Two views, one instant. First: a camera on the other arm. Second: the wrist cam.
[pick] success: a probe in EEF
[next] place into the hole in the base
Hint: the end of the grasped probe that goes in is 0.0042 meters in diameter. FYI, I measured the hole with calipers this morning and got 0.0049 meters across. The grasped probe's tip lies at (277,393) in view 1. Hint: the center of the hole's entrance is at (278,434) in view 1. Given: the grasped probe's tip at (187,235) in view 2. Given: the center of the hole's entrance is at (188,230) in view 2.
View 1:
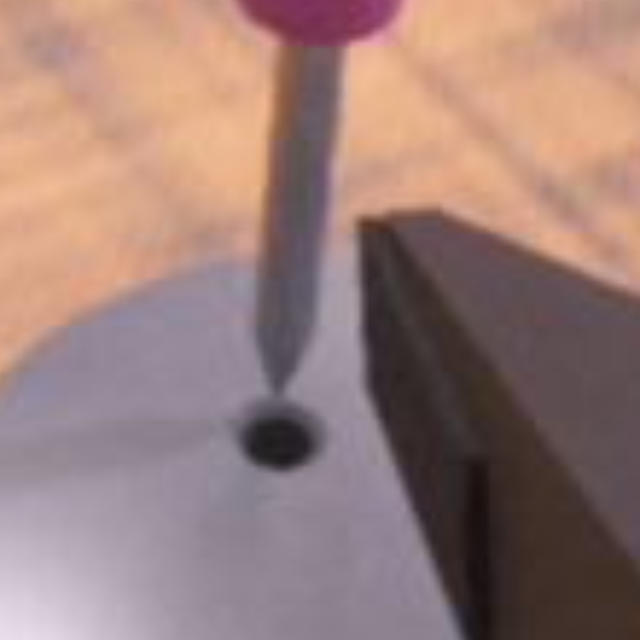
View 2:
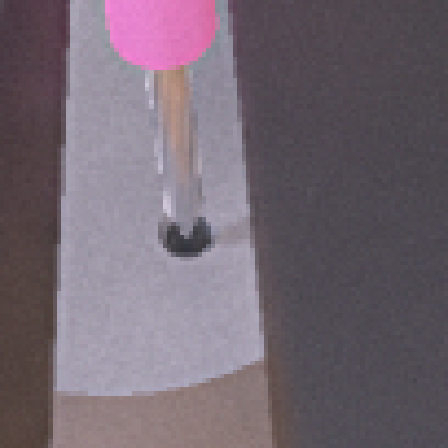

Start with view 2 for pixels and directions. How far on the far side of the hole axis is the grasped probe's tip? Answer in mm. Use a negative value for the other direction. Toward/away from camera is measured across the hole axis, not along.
-1.7

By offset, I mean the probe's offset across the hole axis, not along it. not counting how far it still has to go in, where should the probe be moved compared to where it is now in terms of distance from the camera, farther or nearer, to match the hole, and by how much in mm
farther, 1.7 mm

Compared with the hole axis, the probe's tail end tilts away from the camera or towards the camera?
Away

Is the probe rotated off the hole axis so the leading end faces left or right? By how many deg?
Left, 2 degrees

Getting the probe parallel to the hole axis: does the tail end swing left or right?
Left
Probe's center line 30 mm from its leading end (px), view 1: (311,51)
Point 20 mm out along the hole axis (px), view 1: (305,208)
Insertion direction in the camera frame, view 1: [0.00, 0.75, 0.66]
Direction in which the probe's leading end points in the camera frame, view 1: [0.02, 0.73, 0.69]
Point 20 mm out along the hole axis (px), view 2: (171,125)
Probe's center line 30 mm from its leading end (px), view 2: (166,58)
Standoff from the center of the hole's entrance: 2.0 mm
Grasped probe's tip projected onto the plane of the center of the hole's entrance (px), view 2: (188,245)
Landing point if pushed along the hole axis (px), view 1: (274,415)
